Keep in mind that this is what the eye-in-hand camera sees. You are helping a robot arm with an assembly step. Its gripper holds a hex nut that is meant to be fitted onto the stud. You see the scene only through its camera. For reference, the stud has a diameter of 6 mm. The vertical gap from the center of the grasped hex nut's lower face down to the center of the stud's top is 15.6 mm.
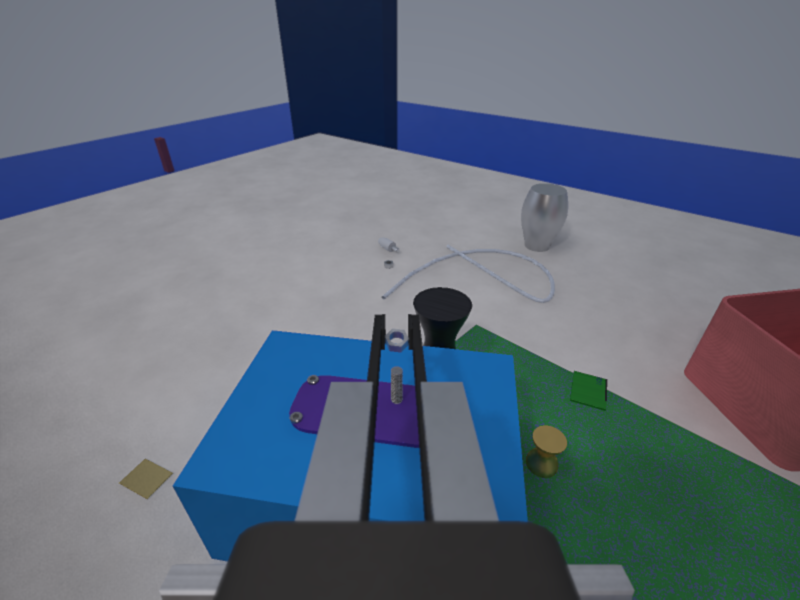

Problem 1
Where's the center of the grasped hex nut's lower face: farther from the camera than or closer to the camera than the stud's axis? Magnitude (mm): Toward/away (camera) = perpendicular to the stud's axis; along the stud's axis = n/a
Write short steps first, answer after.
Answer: Bottom at (396, 343), stud at (396, 370)
Gap along the axis ≈ 15.6 mm
Pushed straight on, it lands at (396, 368)
Its miss has a component of 2.2 px farther from the camera
Scale that way ≈ 1.44 px/mm
Offset = 2.2 / 1.44 = 1.5 mm
So: 1.5 mm farther
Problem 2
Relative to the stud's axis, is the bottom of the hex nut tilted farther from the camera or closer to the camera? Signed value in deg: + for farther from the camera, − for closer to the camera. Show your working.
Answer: If it were straight, the hex nut would be seen about 49° from end-on
It's seen about 36° from end-on
Its rear end leans 49 - 36 = 13° closer to the camera, so its bottom points farther from the camera
So: 13
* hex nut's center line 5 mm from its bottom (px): (396, 337)
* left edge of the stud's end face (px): (390, 370)
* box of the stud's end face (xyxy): [390, 366, 402, 374]
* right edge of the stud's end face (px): (402, 370)
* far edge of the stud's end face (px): (396, 366)
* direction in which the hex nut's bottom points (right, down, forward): [0.00, 0.65, 0.76]
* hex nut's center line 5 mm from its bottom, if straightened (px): (396, 335)
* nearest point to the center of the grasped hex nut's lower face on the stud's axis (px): (396, 345)
